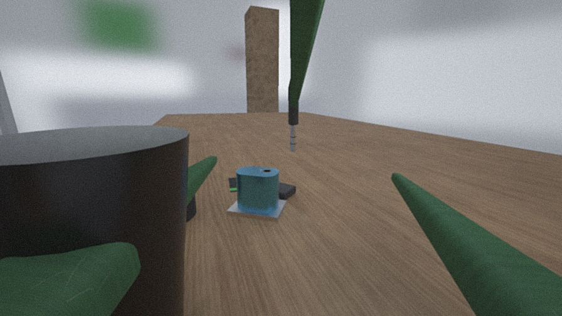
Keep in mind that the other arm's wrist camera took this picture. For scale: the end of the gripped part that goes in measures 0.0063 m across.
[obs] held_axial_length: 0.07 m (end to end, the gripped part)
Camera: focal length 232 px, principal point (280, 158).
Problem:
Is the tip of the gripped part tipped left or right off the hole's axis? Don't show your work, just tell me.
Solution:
right
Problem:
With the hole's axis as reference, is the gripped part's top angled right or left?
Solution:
left
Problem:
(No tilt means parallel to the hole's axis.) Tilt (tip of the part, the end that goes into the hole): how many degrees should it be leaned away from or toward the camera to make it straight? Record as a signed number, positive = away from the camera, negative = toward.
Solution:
-19°
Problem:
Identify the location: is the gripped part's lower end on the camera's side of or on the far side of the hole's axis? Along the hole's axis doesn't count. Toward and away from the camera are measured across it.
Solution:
far side
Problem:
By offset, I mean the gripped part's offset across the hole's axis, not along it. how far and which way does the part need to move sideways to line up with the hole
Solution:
24.7 mm left
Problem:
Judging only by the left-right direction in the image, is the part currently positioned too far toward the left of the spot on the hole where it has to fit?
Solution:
No
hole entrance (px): (267, 170)
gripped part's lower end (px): (293, 150)
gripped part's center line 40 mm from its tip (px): (293, 113)
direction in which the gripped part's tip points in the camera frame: [0.03, 0.82, 0.57]
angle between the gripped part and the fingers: 7°
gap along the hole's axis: 13.5 mm
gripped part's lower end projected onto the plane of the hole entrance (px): (292, 163)
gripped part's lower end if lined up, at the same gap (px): (266, 156)
